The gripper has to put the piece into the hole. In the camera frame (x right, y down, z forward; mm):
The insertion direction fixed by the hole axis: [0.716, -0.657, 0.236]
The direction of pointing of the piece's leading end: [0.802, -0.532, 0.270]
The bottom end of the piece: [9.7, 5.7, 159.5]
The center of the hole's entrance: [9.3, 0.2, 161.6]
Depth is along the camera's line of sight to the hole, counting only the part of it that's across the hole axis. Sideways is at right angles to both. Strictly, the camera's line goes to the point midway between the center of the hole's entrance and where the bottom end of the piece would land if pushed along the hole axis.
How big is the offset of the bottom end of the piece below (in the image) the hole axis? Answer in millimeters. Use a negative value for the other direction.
4
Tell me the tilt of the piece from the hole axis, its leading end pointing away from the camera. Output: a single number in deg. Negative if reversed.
3
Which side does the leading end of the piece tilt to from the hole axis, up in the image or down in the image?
Down
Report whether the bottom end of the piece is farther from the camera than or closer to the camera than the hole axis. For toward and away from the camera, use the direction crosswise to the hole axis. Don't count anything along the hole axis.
Closer
